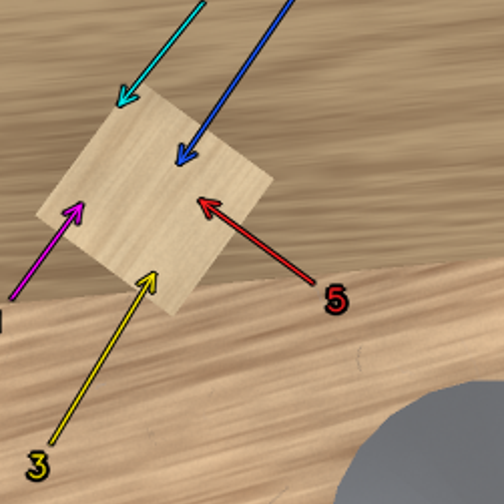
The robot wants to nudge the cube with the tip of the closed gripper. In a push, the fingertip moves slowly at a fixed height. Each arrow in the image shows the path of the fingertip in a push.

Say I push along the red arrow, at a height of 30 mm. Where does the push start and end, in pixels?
From [312, 282] to [201, 200]

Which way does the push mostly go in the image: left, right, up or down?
left

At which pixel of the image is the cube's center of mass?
[152, 199]

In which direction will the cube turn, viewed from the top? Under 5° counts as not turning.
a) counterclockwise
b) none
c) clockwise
a
